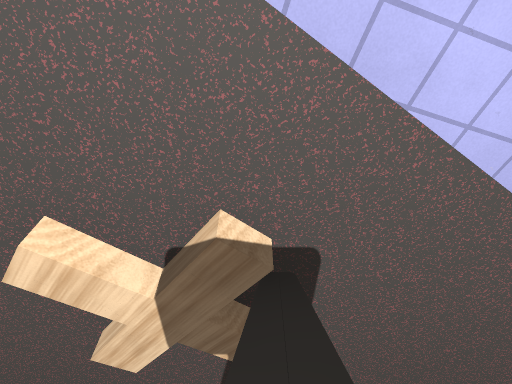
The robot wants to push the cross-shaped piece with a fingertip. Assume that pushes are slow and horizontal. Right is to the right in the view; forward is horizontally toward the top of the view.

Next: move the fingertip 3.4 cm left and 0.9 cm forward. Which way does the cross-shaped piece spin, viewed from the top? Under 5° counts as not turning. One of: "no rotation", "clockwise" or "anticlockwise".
anticlockwise

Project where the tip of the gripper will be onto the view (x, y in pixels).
(204, 262)

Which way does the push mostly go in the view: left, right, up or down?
left

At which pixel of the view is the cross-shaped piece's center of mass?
(170, 306)
